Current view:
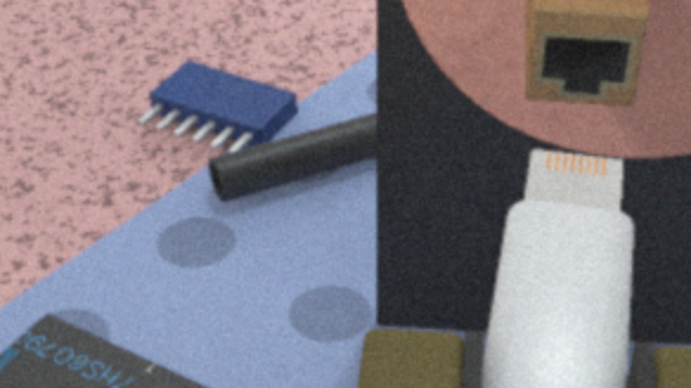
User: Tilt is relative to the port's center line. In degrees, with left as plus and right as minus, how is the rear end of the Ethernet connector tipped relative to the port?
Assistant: +5.3°
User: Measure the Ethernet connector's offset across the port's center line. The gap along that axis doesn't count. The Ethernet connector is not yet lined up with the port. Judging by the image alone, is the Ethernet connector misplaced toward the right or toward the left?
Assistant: Toward the left
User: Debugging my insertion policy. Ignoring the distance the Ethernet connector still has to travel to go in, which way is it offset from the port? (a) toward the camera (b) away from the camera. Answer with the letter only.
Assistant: b
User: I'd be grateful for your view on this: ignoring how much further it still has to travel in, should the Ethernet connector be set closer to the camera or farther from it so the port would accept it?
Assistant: closer
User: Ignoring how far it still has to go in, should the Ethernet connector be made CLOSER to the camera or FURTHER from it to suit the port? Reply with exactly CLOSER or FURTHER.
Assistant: CLOSER
